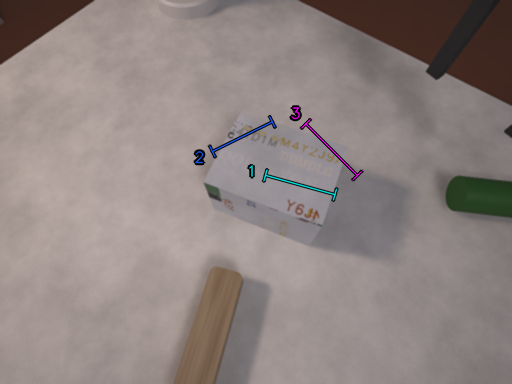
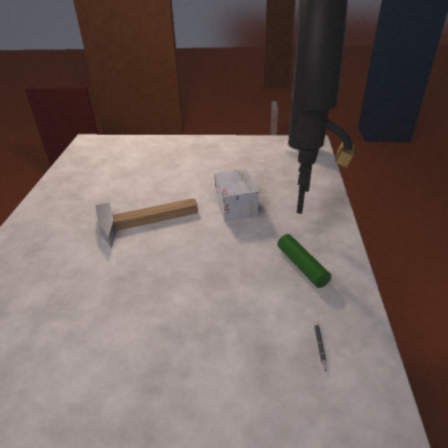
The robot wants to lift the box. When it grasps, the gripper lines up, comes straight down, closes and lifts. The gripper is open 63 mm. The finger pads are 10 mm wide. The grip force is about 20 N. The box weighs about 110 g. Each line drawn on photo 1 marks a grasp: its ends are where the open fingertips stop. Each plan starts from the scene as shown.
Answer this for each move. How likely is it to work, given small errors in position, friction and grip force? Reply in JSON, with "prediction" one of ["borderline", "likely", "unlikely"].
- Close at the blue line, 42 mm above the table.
{"prediction": "unlikely"}
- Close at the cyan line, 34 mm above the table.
{"prediction": "unlikely"}
